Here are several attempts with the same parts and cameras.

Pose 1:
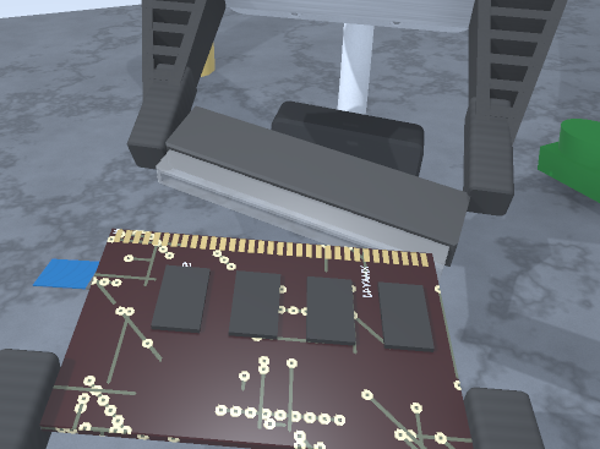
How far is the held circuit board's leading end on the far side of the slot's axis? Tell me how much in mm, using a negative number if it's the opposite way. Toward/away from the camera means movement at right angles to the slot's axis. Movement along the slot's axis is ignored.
-8.9
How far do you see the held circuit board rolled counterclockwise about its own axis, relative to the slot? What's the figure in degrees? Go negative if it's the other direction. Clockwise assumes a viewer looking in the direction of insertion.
0
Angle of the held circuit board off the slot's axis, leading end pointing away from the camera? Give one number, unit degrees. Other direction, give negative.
+13
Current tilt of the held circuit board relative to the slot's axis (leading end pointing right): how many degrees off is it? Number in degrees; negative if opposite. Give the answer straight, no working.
-18
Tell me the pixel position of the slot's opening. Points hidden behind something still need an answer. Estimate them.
(288, 223)
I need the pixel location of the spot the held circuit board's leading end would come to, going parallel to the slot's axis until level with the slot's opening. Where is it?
(294, 200)

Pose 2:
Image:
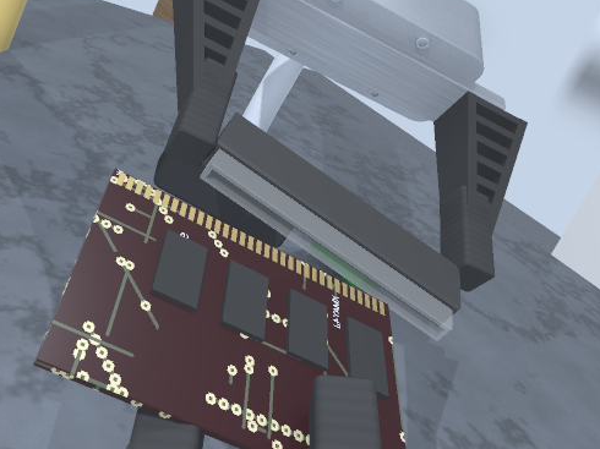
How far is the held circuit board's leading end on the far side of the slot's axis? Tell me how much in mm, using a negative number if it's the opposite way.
-13.0
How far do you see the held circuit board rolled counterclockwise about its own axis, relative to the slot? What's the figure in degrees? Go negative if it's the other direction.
-1
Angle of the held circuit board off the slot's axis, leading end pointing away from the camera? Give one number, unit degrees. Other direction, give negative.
-4
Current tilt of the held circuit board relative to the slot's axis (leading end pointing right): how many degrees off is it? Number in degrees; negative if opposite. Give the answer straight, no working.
-12
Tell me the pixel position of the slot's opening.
(325, 254)
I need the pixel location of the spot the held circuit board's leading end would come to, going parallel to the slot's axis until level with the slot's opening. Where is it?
(278, 191)

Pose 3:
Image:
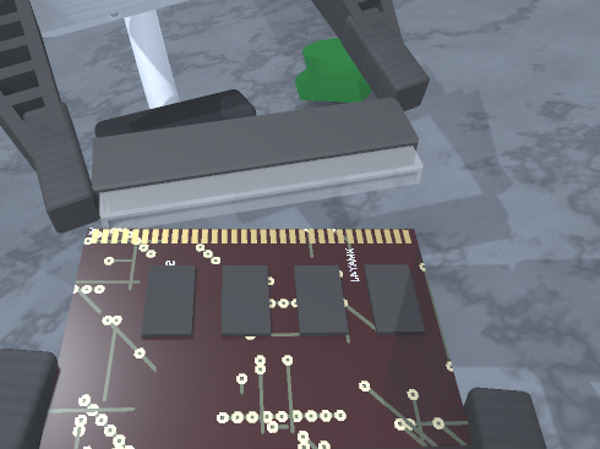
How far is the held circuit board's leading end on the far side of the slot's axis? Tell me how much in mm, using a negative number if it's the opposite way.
-2.1
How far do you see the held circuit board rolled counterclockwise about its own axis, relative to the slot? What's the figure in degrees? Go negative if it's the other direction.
-4
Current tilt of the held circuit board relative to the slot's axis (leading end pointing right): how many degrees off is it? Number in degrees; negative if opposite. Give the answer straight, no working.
+9
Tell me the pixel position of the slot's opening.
(268, 200)
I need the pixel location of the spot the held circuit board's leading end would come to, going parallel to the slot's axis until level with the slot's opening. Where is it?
(246, 199)

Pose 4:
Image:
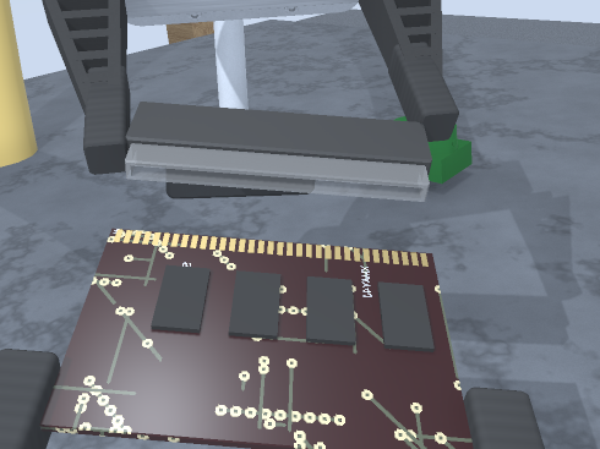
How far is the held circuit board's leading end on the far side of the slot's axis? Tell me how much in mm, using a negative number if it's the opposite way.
0.0
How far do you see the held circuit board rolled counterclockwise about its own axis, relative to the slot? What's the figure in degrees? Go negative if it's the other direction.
0
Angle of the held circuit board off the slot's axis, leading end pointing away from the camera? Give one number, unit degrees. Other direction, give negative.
0
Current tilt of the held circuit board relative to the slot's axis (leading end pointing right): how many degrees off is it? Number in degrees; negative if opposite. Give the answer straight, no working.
0
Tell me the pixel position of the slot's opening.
(275, 182)
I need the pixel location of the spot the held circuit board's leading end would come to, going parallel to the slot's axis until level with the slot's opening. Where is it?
(275, 182)

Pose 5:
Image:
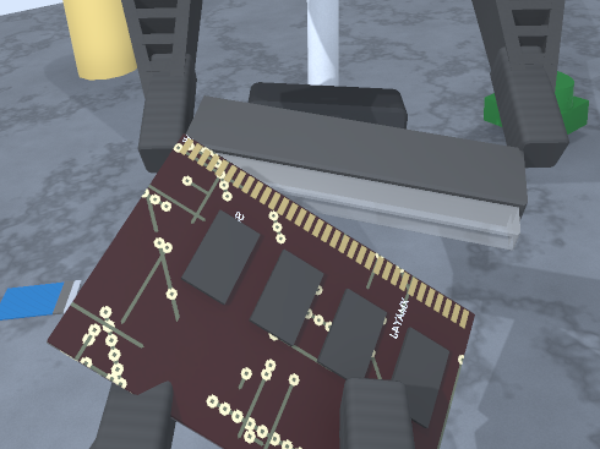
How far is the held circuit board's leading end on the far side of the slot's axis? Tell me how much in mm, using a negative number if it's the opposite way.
-5.4
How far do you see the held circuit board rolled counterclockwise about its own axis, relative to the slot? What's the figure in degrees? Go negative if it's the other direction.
-24
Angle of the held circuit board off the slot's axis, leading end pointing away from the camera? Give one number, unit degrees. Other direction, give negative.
-11
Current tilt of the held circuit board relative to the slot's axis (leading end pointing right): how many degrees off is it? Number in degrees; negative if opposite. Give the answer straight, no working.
+11
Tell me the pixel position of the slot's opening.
(341, 209)
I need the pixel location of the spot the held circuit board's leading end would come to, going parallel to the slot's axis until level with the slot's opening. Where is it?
(336, 191)

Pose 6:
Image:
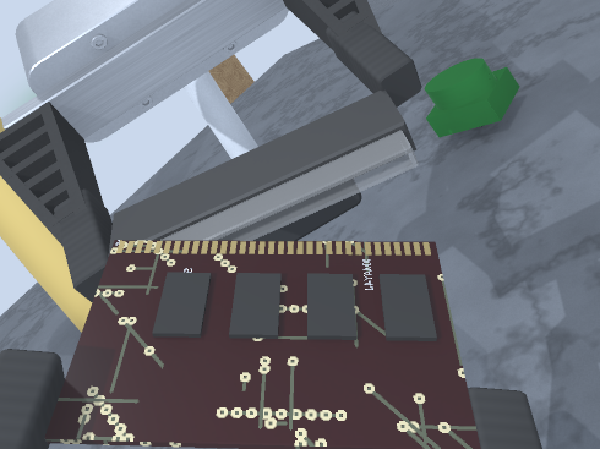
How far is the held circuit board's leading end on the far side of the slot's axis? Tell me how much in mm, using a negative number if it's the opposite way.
-0.2
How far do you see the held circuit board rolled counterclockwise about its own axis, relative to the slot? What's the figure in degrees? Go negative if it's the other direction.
-22
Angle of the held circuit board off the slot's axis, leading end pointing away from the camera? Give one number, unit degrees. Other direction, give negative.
-3
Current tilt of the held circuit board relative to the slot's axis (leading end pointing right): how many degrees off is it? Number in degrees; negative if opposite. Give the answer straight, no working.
+11
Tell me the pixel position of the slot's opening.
(265, 224)
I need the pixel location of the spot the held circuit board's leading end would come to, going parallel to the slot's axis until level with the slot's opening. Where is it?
(268, 223)

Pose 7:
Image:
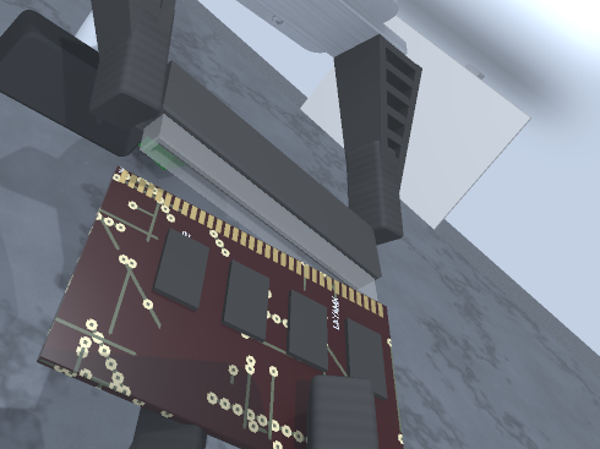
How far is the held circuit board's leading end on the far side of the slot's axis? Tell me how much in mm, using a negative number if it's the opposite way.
-3.4
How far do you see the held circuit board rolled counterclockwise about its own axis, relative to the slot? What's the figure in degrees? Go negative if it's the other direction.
+15
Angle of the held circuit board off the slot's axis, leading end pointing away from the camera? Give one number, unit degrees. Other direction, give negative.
+5
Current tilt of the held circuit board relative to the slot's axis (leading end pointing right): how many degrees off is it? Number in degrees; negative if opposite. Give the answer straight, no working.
+4
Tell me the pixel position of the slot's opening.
(270, 234)
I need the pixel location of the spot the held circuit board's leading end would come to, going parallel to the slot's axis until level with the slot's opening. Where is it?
(258, 223)

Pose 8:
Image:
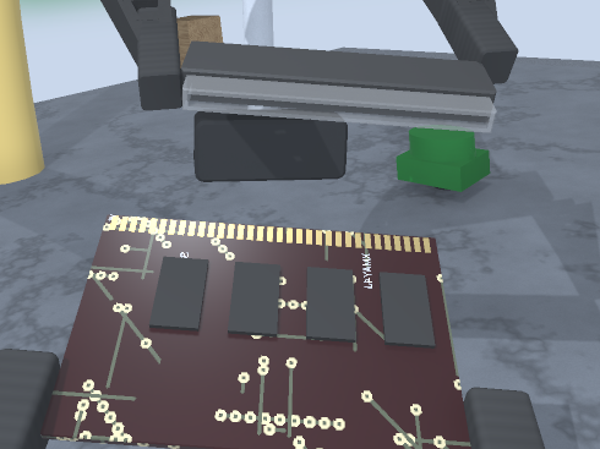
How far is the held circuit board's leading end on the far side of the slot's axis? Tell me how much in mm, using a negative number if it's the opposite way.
+13.4
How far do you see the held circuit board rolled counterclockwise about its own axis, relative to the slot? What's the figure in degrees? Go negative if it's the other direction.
0
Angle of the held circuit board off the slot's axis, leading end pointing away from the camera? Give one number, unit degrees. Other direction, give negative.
-12
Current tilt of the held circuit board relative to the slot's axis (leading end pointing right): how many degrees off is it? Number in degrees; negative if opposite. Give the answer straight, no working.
0
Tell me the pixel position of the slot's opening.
(337, 111)
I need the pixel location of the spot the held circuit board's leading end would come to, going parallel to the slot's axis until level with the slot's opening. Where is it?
(276, 158)
